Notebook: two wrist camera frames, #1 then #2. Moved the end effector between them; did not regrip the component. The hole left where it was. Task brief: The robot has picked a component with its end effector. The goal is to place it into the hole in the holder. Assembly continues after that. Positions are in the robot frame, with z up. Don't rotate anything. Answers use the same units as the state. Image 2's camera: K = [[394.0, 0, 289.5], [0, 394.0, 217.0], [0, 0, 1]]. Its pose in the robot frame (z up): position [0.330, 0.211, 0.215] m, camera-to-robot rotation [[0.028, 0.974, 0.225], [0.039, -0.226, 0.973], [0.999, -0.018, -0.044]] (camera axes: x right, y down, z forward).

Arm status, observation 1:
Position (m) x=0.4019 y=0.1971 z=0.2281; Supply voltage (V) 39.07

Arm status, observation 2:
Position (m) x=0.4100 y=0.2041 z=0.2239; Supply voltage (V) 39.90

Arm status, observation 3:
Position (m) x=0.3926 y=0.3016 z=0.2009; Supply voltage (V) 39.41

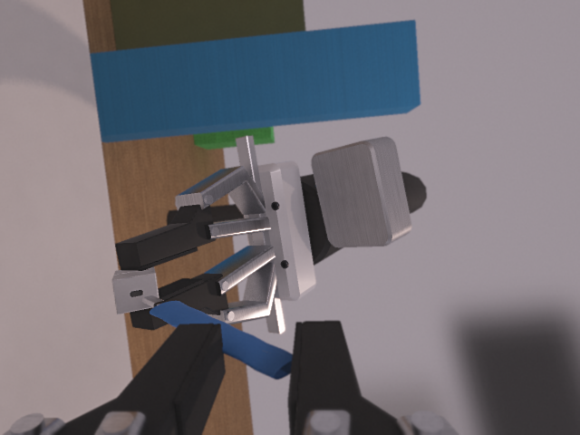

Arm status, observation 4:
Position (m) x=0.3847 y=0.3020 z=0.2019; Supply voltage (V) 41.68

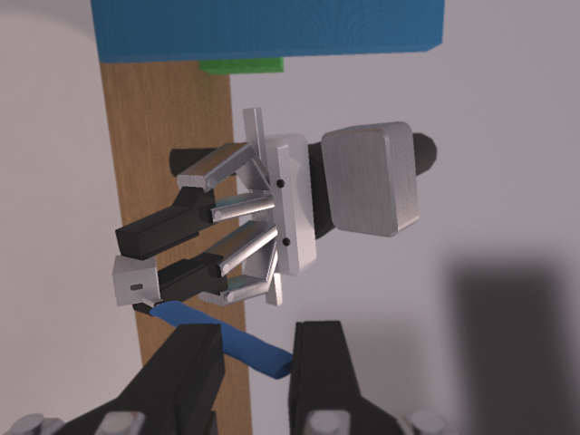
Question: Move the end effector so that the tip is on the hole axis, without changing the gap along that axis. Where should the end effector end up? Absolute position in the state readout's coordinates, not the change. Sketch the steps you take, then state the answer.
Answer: Now at x=0.3847 y=0.3020 z=0.2019
Move by x=0.0001 y=-0.0014 z=-0.0033
x: 0.3847 + 0.0001 = 0.3848
y: 0.3020 - 0.0014 = 0.3006
z: 0.2019 - 0.0033 = 0.1986
Answer: x=0.3848 y=0.3006 z=0.1986
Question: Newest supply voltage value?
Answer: 41.68 V
